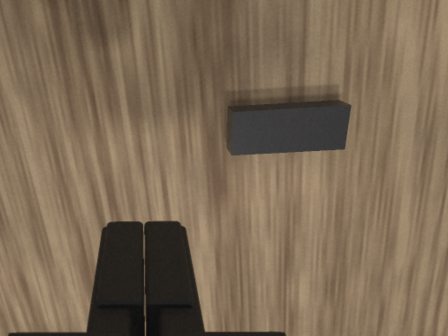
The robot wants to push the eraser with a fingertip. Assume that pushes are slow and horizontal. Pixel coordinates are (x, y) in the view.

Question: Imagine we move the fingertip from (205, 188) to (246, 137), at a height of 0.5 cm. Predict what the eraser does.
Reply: It slides, and turns clockwise by about 35° (seen from above).

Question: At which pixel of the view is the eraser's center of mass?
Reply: (285, 127)
